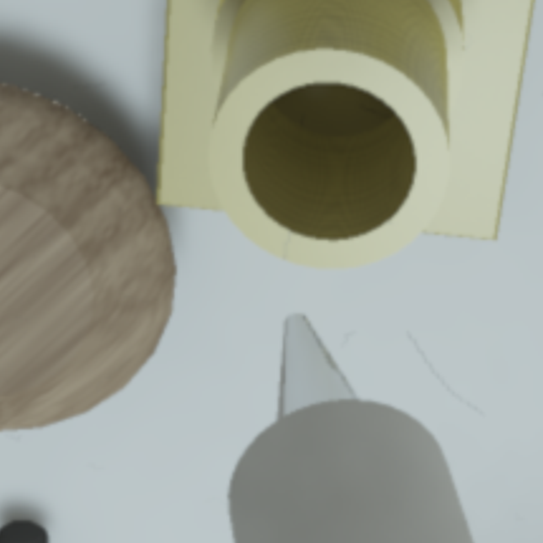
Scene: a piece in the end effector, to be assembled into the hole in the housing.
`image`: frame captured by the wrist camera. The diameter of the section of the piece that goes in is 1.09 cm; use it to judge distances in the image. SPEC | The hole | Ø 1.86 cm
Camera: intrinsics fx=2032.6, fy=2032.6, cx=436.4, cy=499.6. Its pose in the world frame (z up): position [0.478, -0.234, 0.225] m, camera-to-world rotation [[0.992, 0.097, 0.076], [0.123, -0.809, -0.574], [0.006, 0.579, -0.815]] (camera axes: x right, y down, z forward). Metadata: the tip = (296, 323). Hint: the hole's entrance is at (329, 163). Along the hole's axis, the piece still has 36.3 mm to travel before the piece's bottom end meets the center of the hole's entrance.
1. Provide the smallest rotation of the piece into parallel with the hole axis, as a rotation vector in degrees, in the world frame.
[1, -10, 0]
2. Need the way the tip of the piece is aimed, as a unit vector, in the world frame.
[-0.18, -0.02, -0.98]
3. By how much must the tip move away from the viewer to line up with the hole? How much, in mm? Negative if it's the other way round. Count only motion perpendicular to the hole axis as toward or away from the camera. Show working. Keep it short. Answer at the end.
Tip at (296, 323), hole at (329, 163)
Gap along the axis ≈ 36.3 mm
Pushed straight in, it lands at (313, 148)
Its miss has a component of 12.9 px toward the viewer
Scale that way ≈ 8.6 px/mm
Offset = 12.9 / 8.6 = 1.5 mm
Final answer: 1.5
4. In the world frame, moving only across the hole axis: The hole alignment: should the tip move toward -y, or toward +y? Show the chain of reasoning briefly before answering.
Move to the right ≈ 1.8 mm, along [1.00, 0.01, 0.00]
Move away from the viewer ≈ 1.5 mm, along [0.01, -1.00, 0.00]
y: 1.8 × 0.01 + 1.5 × -1.0 = -1.5 mm
Final answer: -y
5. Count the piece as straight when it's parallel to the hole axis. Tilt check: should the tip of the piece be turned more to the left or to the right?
right
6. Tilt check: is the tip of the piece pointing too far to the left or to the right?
left
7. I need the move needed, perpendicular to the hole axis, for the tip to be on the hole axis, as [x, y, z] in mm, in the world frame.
[1.8, -1.5, 0.0]
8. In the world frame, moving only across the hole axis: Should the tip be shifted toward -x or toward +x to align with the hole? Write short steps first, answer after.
Move to the right ≈ 1.8 mm, along [1.00, 0.01, 0.00]
Move away from the viewer ≈ 1.5 mm, along [0.01, -1.00, 0.00]
x: 1.8 × 1.0 + 1.5 × 0.01 = 1.8 mm
Final answer: +x
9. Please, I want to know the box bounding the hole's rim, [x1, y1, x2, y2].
[242, 81, 416, 240]
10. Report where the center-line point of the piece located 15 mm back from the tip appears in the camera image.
(318, 411)
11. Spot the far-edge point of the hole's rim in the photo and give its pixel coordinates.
(322, 240)
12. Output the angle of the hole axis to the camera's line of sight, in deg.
26
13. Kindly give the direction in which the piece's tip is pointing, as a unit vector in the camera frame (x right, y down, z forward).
[-0.18, -0.57, 0.80]
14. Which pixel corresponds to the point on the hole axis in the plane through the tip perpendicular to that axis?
(314, 338)
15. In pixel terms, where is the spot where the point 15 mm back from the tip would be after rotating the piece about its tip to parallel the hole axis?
(287, 412)
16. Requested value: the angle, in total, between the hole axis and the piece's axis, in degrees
10
